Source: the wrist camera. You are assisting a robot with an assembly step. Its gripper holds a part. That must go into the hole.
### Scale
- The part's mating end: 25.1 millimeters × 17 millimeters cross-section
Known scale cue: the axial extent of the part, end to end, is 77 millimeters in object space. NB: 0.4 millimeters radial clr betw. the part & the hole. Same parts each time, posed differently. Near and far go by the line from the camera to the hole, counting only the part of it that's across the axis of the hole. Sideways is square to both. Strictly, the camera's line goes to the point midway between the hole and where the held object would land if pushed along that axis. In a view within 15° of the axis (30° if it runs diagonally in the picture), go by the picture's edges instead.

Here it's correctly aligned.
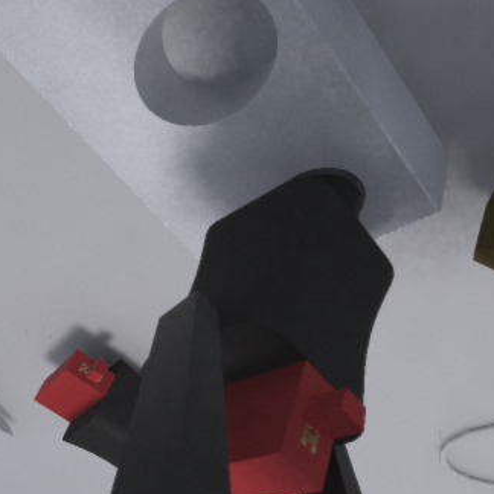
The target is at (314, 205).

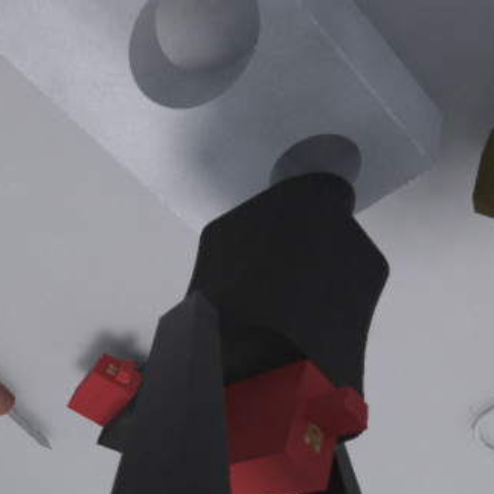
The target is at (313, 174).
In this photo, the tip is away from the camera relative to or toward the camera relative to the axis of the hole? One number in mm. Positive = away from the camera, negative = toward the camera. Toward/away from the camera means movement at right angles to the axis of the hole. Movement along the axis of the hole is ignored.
2

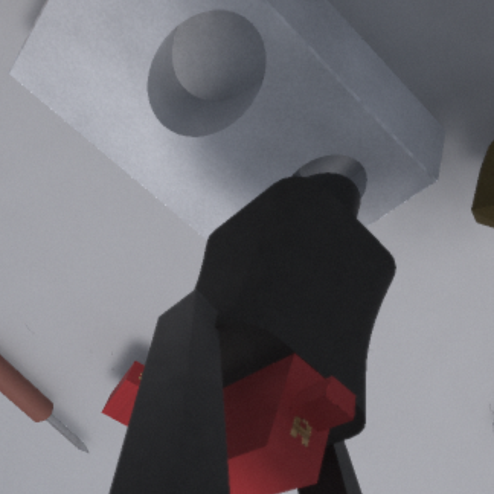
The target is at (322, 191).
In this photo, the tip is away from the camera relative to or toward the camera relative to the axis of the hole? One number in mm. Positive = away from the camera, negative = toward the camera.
-7

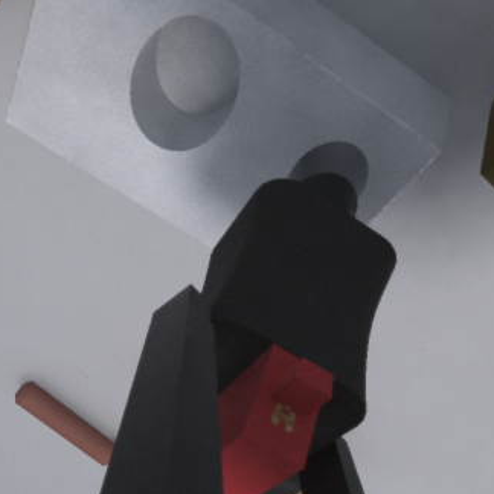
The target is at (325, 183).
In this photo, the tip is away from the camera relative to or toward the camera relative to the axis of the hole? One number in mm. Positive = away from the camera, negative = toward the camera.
0

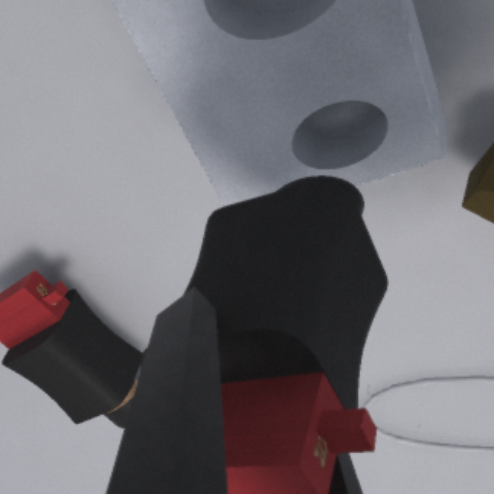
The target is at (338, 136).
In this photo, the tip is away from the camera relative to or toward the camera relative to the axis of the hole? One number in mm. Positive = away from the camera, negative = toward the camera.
3

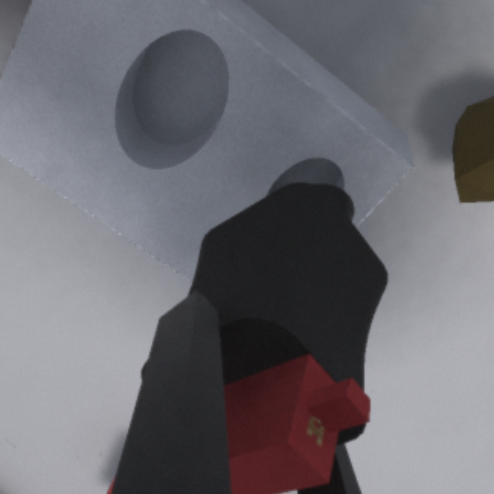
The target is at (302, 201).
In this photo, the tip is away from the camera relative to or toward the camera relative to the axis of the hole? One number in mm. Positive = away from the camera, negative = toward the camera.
-2

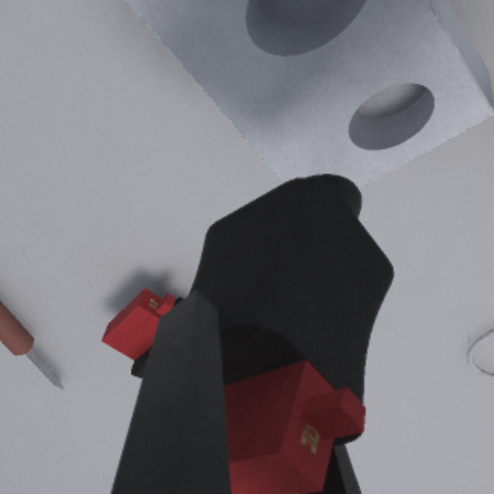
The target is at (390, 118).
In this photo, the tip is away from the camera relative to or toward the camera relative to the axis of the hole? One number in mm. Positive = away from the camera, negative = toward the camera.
-7

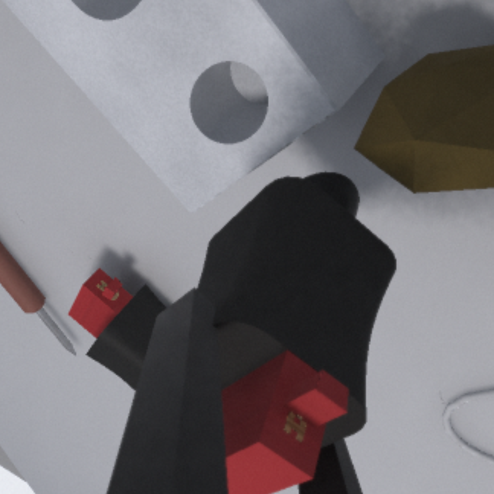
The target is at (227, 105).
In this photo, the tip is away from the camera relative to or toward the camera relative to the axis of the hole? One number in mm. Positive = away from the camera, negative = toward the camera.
0
